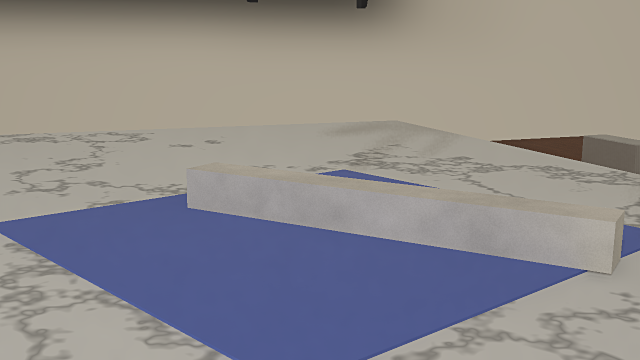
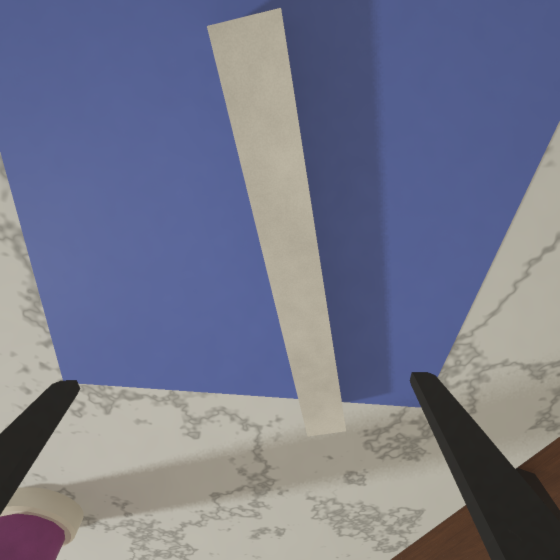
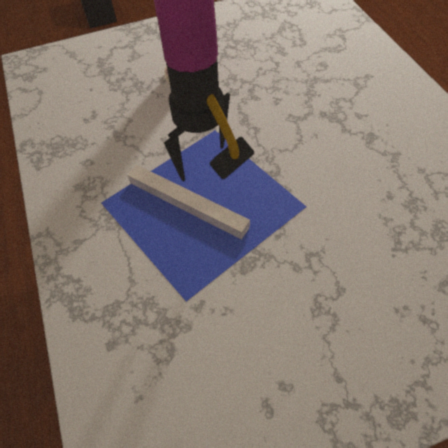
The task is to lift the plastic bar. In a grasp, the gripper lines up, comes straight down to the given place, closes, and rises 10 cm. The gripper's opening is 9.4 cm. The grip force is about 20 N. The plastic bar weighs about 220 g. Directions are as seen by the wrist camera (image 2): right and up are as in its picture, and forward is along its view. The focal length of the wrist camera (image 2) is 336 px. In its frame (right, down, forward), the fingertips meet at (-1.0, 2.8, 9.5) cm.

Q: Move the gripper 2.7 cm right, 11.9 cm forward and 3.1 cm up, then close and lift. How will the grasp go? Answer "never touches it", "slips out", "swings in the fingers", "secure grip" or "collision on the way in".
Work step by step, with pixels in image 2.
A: Open fingertips: (232, 277) and (379, 274)
Their height above the table: 1.7 cm
Way in: clear.
The fingers overlap it by 1.0 cm from their tips.
Width at the pads: 3.2 cm
Once gripped, the pads press on it about 10° from head-on.
Weight: about 220 g
Center of mass: (297, 281), 0.6 cm horizontally from the middle of where it's gripped
The pads can hold that.
Answer: secure grip
